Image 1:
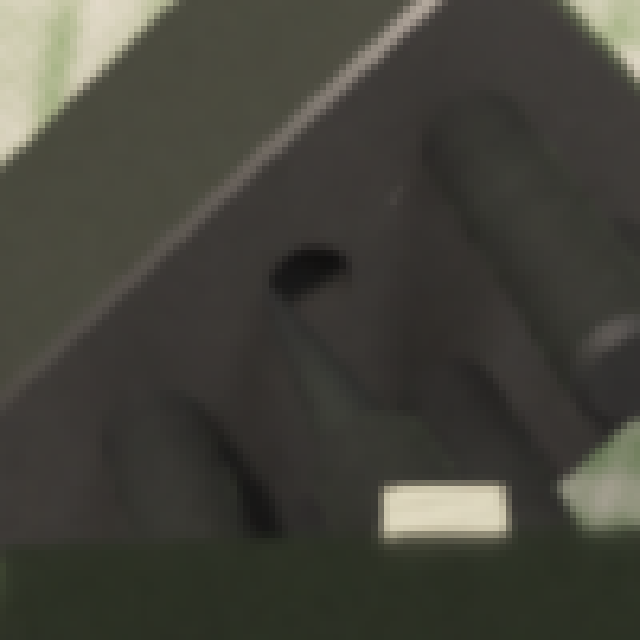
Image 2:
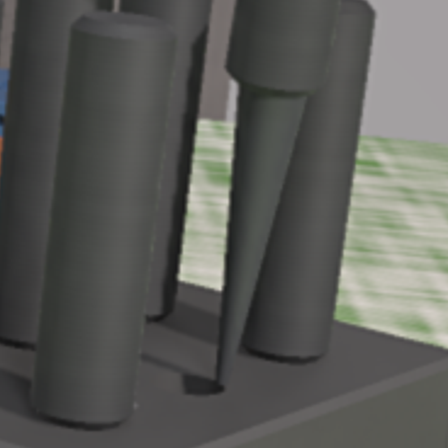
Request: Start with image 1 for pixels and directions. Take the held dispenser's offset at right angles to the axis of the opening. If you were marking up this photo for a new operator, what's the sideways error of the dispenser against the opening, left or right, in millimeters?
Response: Left, 3.3 mm
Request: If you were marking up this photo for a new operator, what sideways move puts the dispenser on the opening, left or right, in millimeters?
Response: Right, 3.3 mm
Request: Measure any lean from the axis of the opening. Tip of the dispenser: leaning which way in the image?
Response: Left
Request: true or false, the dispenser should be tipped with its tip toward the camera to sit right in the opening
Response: true
